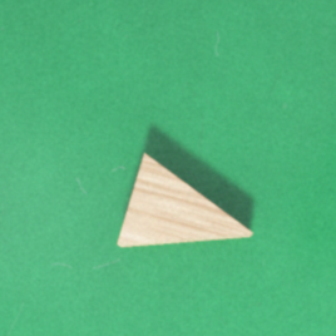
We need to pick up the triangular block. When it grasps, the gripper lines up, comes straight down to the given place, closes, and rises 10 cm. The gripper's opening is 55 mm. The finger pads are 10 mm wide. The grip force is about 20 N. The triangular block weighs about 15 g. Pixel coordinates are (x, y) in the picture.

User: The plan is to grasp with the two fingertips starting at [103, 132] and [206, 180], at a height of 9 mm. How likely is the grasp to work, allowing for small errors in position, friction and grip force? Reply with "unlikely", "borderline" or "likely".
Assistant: unlikely
